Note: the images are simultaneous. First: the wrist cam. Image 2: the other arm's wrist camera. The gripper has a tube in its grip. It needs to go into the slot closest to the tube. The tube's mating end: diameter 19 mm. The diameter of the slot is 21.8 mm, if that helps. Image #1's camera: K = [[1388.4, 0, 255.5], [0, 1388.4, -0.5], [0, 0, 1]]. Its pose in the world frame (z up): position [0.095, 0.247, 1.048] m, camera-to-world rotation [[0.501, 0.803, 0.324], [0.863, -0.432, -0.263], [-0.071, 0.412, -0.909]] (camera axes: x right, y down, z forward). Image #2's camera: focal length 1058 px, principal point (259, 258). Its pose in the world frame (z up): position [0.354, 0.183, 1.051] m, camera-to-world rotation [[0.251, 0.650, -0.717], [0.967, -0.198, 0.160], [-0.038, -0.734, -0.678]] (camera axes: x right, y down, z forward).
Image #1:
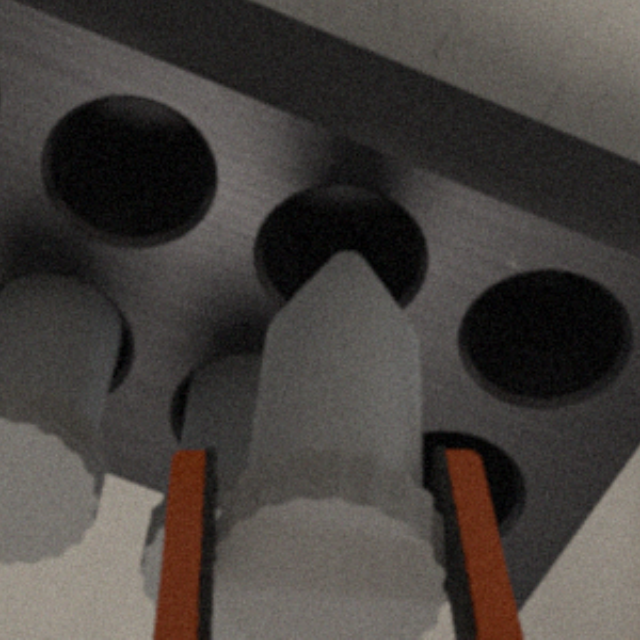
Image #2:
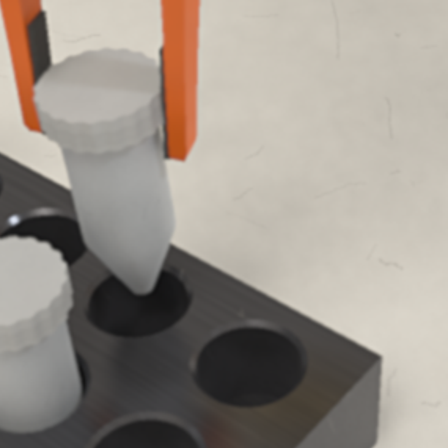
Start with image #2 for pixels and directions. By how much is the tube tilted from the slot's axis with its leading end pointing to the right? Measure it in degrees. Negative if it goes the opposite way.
2
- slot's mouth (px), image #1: (340, 258)
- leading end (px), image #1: (347, 266)
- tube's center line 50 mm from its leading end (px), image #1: (328, 568)
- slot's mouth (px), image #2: (137, 297)
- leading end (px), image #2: (142, 286)
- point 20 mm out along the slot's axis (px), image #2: (126, 228)
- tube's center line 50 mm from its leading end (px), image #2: (100, 93)
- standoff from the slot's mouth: 3 mm
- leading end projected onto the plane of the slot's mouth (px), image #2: (143, 295)
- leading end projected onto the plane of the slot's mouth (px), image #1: (348, 253)
